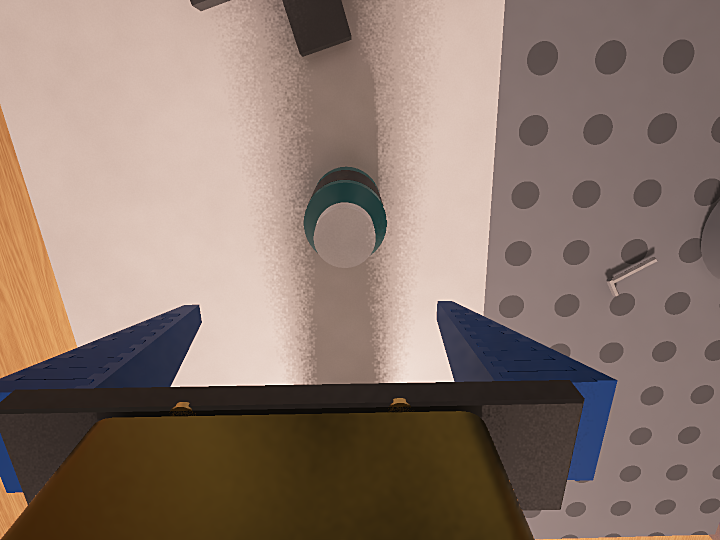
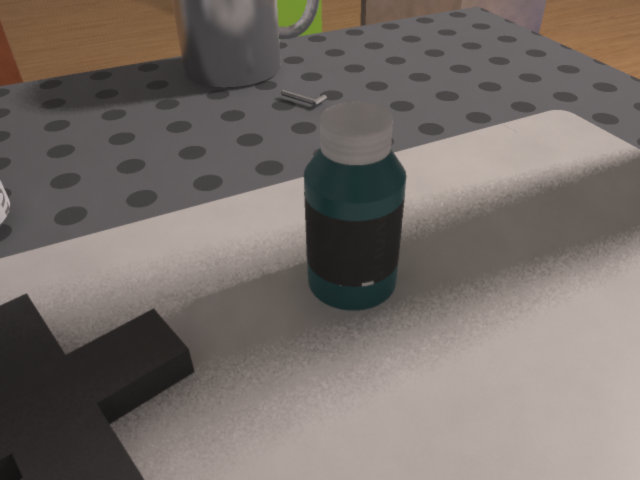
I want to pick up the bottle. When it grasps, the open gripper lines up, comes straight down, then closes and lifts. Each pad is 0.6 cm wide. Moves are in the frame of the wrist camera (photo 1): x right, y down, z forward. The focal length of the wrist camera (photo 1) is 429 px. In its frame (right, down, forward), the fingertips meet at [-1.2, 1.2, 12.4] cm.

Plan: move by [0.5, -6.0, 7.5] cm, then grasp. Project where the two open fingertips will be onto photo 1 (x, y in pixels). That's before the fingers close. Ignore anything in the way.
[271, 166] and [418, 165]

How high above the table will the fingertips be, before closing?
6.8 cm

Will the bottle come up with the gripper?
No.
